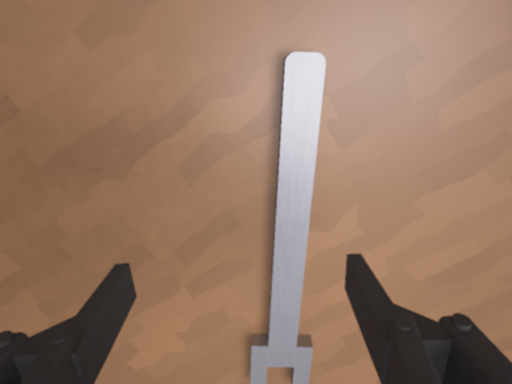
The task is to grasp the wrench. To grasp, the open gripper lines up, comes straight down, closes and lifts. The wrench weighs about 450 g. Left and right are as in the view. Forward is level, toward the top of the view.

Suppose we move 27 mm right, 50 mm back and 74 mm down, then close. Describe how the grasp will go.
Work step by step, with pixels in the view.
Open fingertips: [225, 271] and [351, 266]
Their height above the table: 7 mm
Way in: clear.
The fingers overlap it by 4 mm from their tips.
Width at the pads: 19 mm
Once gripped, the pads press on it head-on.
Weight: about 450 g
Center of mass: [287, 268], 1 mm horizontally from the middle of where it's gripped
The pads can hold that.
Answer: It's held firmly, and lifts cleanly.
